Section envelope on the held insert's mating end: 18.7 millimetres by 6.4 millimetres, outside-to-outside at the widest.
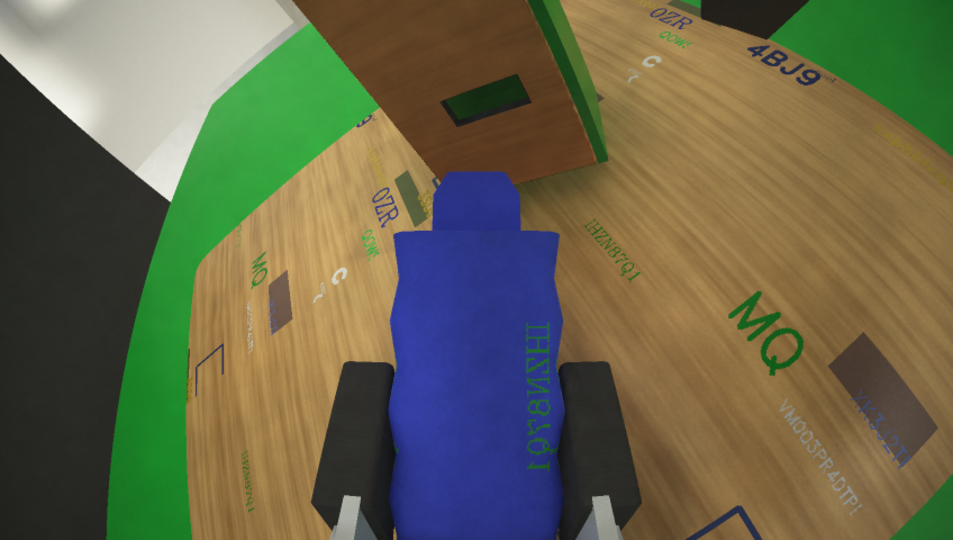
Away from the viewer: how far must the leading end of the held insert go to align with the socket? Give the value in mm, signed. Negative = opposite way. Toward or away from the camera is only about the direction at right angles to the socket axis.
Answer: -1.8

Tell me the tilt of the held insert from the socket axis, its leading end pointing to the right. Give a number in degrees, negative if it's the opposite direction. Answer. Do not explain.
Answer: -5

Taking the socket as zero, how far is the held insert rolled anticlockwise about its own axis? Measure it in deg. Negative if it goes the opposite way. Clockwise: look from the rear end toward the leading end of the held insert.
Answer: -27

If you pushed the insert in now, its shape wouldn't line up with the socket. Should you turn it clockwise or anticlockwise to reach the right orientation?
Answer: Turn it anticlockwise.

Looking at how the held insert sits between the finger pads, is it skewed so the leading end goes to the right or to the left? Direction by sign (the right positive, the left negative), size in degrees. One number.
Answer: 0

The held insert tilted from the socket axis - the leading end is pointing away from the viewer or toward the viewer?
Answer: Toward

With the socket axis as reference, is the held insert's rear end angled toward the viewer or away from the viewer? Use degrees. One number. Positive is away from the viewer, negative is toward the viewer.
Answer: 18
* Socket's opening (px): [485, 101]
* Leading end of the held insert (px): [476, 175]
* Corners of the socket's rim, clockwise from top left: [441, 102], [516, 75], [529, 102], [457, 125]
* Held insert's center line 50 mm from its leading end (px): [476, 404]
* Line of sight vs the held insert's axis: 64°
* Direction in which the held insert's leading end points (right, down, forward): [0.00, -0.97, 0.24]

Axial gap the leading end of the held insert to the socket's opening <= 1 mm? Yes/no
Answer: No
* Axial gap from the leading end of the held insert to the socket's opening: 25.8 mm
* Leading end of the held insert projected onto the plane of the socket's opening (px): [483, 106]
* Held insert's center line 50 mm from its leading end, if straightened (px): [455, 393]
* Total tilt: 19°
